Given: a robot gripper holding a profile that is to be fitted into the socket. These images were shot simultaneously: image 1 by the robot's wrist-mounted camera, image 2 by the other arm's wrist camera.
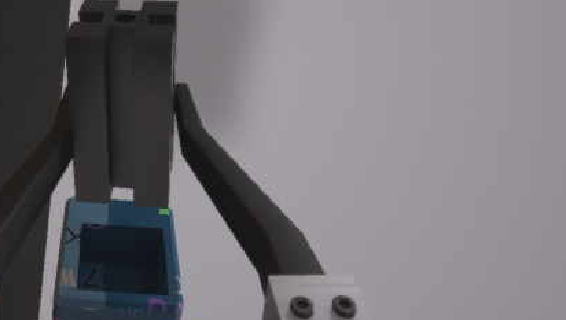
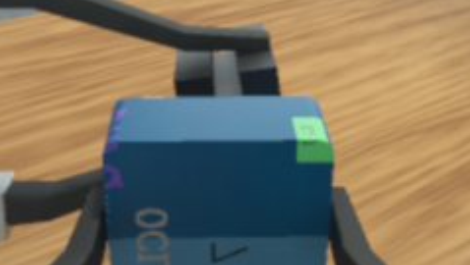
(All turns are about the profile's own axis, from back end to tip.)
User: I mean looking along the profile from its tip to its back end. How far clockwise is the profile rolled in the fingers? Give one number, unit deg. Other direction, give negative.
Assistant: -8
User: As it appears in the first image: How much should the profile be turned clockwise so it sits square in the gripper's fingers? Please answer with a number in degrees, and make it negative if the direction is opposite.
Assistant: -8
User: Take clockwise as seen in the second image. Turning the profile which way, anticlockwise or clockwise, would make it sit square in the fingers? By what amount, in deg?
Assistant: 8° clockwise
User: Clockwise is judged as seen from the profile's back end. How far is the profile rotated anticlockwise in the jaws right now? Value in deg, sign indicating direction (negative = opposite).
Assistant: -8
